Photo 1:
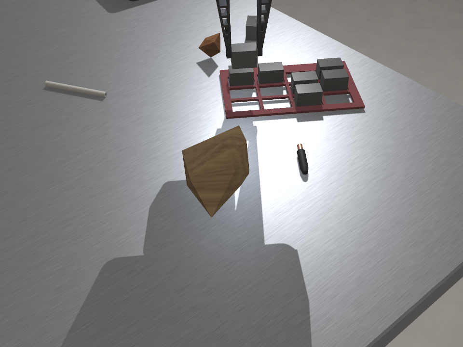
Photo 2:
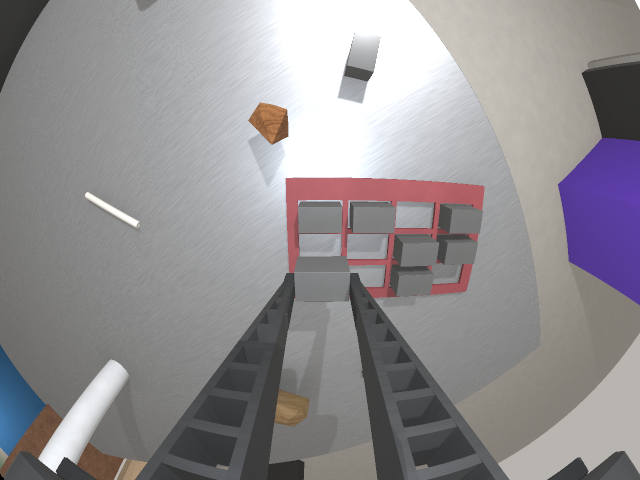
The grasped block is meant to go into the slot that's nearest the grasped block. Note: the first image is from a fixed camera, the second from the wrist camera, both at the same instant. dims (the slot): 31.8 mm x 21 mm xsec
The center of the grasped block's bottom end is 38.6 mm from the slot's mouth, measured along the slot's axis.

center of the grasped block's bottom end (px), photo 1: (244, 64)
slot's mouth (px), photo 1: (243, 92)
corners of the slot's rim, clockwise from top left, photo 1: (229, 88), (255, 86), (258, 96), (230, 98)
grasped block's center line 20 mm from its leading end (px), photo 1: (244, 48)
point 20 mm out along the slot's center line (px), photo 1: (243, 78)
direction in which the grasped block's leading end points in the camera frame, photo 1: [0.02, 0.73, 0.69]
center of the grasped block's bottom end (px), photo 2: (322, 269)
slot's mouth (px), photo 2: (320, 247)
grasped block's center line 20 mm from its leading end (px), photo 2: (322, 285)
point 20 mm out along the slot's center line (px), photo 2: (320, 257)
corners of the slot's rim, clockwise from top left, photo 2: (298, 234), (342, 234), (341, 260), (299, 260)
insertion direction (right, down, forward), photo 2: [0.00, -0.30, 0.96]
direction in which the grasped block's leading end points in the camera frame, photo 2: [0.00, -0.30, 0.96]
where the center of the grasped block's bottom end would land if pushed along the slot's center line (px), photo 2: (321, 247)
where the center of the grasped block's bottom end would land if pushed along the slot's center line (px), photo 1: (244, 92)

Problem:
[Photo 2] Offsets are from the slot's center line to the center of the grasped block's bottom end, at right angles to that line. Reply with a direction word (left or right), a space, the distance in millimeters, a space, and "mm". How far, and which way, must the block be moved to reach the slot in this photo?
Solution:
left 1.2 mm

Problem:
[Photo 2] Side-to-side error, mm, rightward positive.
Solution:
1.2 mm
